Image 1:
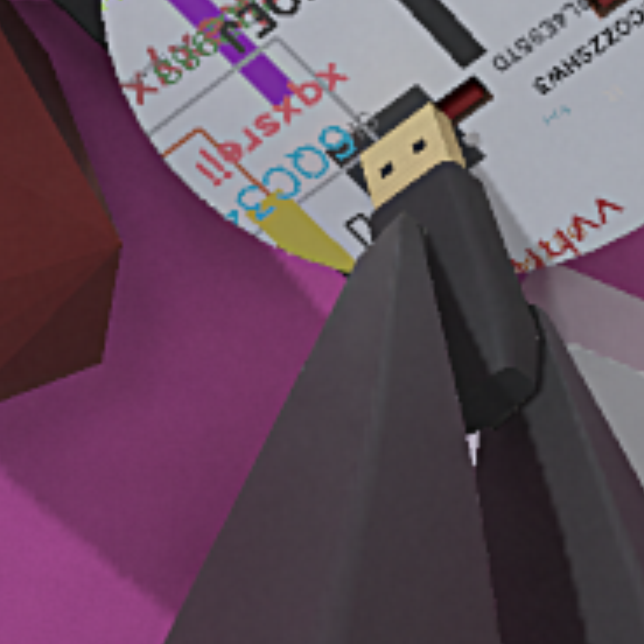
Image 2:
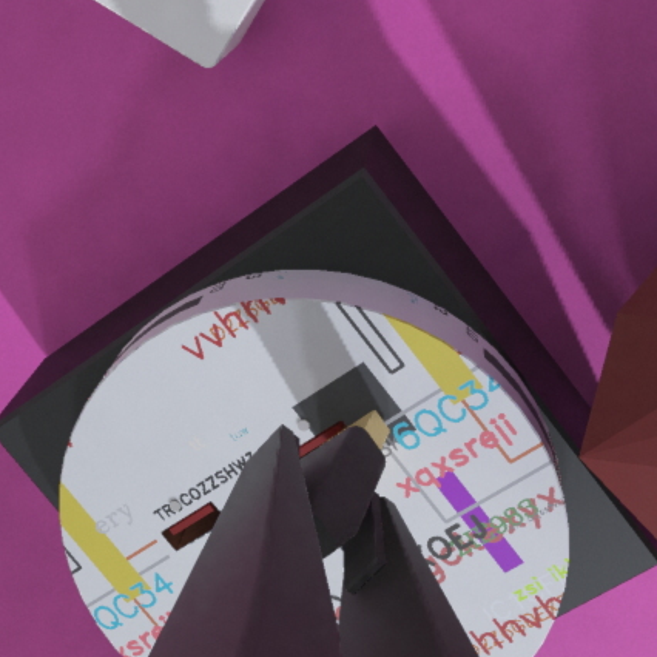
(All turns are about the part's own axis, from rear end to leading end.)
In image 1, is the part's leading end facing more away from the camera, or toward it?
away
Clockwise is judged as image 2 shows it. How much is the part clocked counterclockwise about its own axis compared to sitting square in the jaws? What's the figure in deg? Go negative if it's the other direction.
-12
